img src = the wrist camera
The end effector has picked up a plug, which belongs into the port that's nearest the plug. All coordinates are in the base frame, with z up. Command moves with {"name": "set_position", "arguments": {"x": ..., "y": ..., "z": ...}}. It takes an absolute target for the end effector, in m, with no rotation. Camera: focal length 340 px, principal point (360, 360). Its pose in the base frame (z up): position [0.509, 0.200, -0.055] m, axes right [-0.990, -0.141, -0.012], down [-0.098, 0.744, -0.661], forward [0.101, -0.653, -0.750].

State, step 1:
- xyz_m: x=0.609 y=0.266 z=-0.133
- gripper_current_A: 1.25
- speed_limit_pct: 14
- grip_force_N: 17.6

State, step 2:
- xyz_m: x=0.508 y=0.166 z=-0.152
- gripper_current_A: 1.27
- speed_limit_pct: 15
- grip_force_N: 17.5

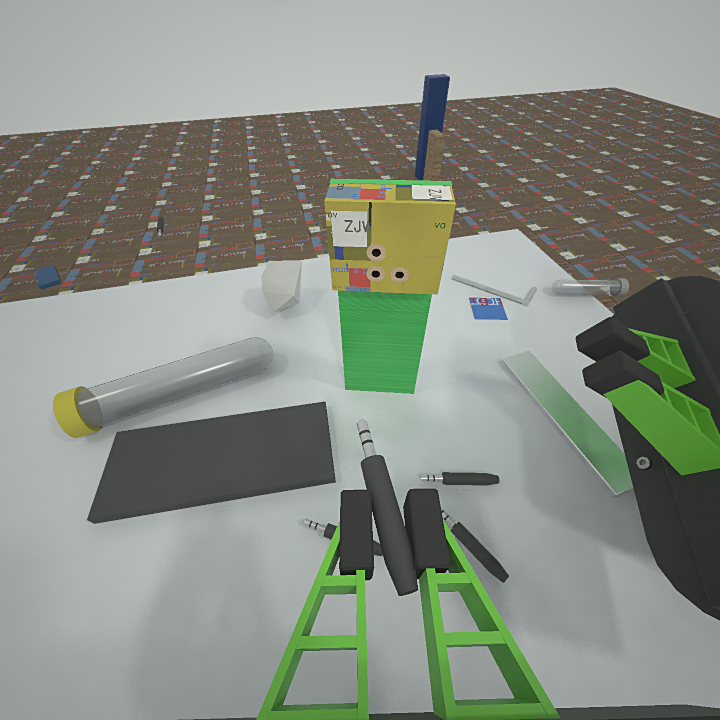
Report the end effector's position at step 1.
x=0.609 y=0.266 z=-0.133
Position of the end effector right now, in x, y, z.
x=0.508 y=0.166 z=-0.152
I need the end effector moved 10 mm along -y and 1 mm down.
{"name": "set_position", "arguments": {"x": 0.508, "y": 0.156, "z": -0.153}}
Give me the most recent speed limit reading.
15%
